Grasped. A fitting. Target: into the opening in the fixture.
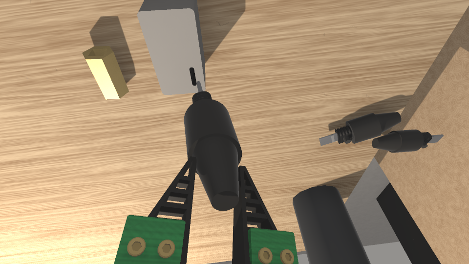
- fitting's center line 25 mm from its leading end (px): (205, 113)

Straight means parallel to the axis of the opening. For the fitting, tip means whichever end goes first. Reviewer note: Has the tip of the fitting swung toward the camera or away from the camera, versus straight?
The tip has swung 7° away from the camera.
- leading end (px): (200, 90)
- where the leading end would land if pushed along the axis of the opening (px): (200, 78)
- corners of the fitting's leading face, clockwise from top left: (196, 81), (199, 80), (204, 97), (201, 98)
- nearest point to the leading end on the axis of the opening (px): (192, 88)

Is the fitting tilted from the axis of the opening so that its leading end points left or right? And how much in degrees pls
6° left

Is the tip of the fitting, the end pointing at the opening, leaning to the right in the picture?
No

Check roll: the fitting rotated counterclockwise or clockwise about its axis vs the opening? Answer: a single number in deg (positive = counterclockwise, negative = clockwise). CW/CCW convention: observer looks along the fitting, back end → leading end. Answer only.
6

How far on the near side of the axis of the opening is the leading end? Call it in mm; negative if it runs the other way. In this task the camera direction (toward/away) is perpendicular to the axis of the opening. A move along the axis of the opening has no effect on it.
-1

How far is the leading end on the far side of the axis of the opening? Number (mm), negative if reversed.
1
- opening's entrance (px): (193, 76)

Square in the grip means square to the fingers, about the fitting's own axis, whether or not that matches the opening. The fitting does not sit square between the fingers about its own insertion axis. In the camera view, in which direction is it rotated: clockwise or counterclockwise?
Counterclockwise

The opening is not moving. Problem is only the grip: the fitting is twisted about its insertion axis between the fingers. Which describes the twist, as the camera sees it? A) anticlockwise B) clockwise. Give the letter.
A
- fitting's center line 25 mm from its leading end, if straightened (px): (200, 118)

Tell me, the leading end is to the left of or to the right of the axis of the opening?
right

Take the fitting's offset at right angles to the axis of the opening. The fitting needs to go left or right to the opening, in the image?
Left
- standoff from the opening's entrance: 12 mm
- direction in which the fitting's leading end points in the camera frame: [-0.22, -0.64, 0.73]
